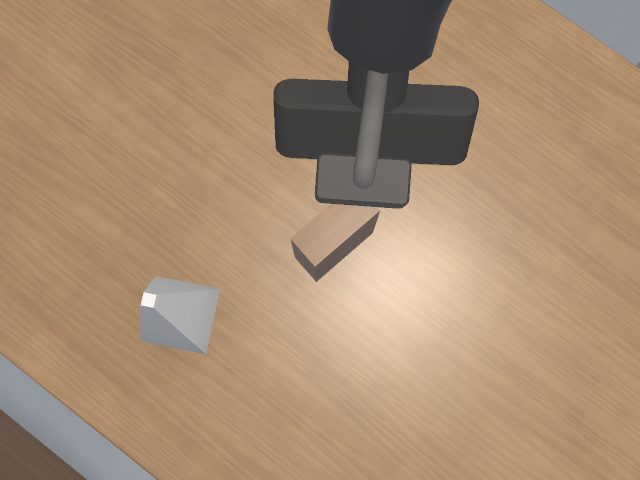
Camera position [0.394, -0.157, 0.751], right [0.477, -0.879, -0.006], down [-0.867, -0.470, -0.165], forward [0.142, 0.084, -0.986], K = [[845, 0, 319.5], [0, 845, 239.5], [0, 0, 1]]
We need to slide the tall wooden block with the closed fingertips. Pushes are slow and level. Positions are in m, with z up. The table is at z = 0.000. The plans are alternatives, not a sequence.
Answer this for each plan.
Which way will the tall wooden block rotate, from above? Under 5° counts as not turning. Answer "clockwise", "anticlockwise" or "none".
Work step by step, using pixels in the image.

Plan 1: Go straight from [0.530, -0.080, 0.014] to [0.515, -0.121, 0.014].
Center of mass: [334, 235]
Path: [322, 202] to [354, 239]
Looking along the push, its line passes 0.016 m left of the center of mass.
Pushing on the left turns it clockwise.
Answer: clockwise

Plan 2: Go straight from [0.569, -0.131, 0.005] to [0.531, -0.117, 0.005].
Center of mass: [334, 235]
Path: [392, 194] to [358, 223]
The line of the push goes through the center of mass.
That leaves almost no lever to turn it.
Answer: none

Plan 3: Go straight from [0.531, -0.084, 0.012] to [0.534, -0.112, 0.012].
Center of mass: [334, 235]
Path: [326, 205] to [355, 217]
Looking along the push, its line passes 0.029 m left of the center of mass.
Pushing on the left turns it clockwise.
Answer: clockwise

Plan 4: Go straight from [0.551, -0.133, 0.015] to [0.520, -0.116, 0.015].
Center of mass: [334, 235]
Path: [385, 209] to [351, 231]
The line of the push goes through the center of mass.
That leaves almost no lever to turn it.
Answer: none
